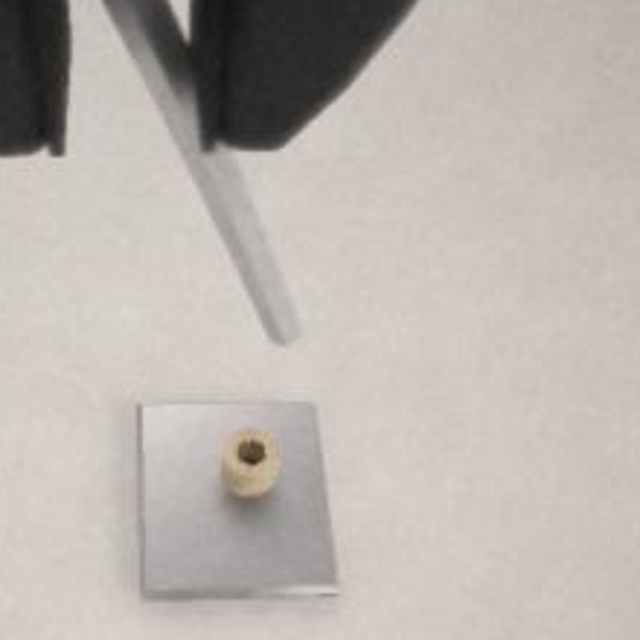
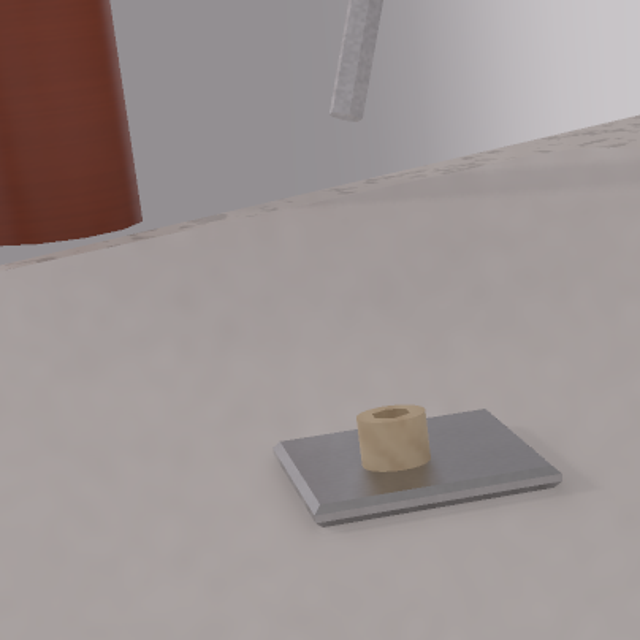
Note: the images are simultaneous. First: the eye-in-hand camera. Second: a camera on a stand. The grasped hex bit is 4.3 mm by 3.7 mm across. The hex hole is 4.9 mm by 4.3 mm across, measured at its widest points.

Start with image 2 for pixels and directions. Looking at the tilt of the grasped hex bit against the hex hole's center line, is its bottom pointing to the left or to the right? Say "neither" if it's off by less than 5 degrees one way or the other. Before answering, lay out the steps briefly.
Bottom at [345, 118]
10 mm back along its center line: [360, 35]
If it were straight, that would be at [335, 32]
The difference has a component of 24.6 px to the right
At about 8.51 px/mm, that's 24.6 / 8.51 = 2.9 mm
Its top leans asin(2.9 / 10) = 17° that way, so its bottom points to the left
So: Left
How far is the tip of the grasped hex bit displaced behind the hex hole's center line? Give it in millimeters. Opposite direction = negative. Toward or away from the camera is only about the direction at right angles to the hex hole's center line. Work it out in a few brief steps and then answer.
Image 2: bottom at [345, 118], hex hole at [390, 413]
Image 1: bottom at [285, 332], hex hole at [251, 452]
Let g be the gap along the axis, d the offset away from image 2's camera, and s the offset to the right in image 2
s ≈ -1.1 mm
In image 2 it looks 35.4 mm out along the axis: 0.97 g + 0.23 d = 35.4
In image 1 it looks 14.2 mm out along the axis: 0.53 g - 0.85 d - 0.06 s = 14.2
Solving: g = 35.2 mm, d = 5.3 mm
So: 5.3
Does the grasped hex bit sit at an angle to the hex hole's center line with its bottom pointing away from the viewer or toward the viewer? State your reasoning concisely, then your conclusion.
If it were straight, the grasped hex bit would be seen about 85° from end-on
It's seen about 98° from end-on
Its top leans 98 - 85 = 13° away from the viewer, so its bottom points toward the viewer
So: Toward
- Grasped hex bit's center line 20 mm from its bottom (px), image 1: [244, 236]
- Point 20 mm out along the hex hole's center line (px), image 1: [265, 372]
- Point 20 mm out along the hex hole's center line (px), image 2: [370, 250]
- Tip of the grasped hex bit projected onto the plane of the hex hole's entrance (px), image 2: [380, 404]
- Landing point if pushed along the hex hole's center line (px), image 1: [255, 483]
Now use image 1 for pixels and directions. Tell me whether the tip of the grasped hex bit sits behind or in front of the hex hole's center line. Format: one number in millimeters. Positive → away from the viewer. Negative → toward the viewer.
-5.2
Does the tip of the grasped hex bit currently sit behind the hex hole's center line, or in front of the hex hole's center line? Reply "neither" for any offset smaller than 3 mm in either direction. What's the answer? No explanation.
In front
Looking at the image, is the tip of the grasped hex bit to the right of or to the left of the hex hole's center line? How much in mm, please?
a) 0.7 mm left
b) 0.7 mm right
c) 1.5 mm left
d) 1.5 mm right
d
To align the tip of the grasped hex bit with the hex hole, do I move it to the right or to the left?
Left
